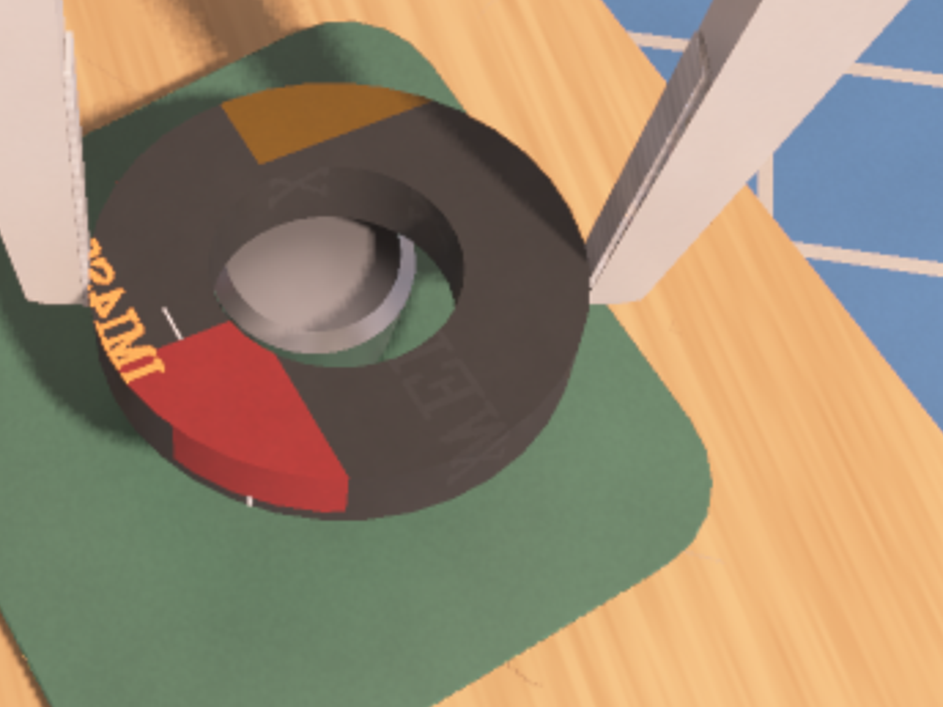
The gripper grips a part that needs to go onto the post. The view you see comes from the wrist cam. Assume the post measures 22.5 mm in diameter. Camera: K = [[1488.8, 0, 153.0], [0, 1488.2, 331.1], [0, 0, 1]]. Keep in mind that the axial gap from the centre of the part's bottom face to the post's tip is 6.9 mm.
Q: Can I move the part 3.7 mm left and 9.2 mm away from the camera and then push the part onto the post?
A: No. Tilt the part's top 7.5 deg right and 12.4 deg toward the camera, pivoting on its lower end. Then make that move, and push it straight on.
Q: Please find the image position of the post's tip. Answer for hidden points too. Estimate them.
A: (312, 248)
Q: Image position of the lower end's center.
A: (331, 310)
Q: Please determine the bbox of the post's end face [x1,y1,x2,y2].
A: [224, 170, 400, 330]
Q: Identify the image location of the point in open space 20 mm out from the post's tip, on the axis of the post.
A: (335, 160)
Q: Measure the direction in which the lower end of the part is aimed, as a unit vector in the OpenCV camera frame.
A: [0.05, 0.58, 0.81]
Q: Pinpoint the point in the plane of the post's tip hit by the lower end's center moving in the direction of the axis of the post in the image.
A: (324, 335)
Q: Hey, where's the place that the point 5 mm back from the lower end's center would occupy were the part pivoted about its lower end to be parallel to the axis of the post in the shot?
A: (338, 290)
